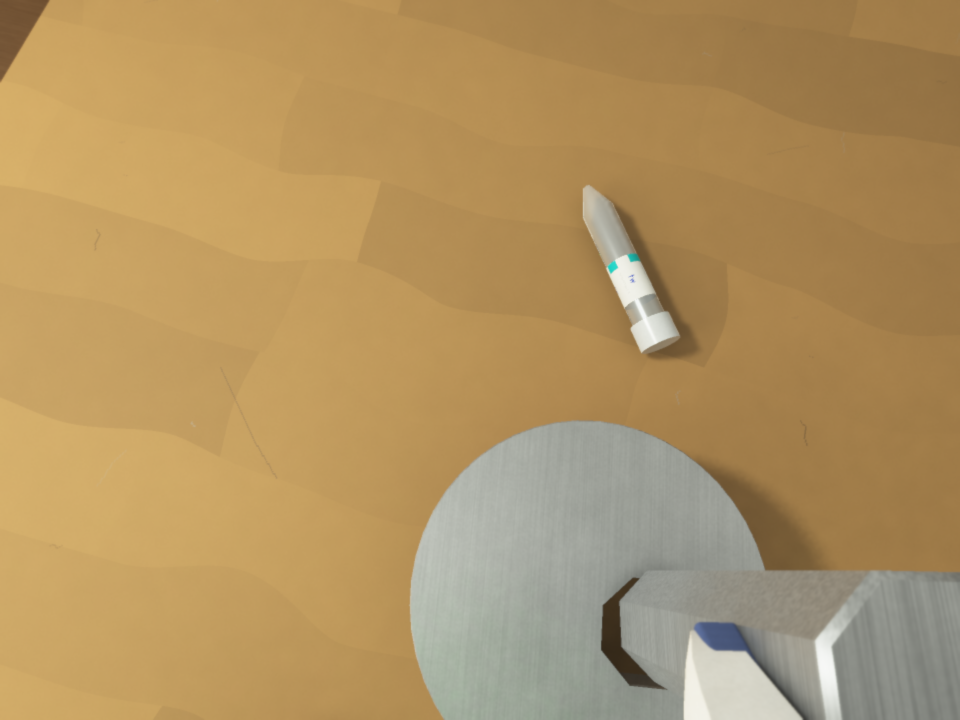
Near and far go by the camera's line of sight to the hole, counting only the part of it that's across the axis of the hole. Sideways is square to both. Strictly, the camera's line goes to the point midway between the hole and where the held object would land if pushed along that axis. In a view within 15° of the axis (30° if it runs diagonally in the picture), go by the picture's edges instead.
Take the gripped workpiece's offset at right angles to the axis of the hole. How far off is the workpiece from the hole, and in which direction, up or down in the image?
4.1 mm up

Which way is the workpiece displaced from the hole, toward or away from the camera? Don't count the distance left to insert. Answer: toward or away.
away

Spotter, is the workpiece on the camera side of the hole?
No

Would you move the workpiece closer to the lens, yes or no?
Yes

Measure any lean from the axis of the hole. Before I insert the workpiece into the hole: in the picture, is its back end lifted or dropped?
Lifted
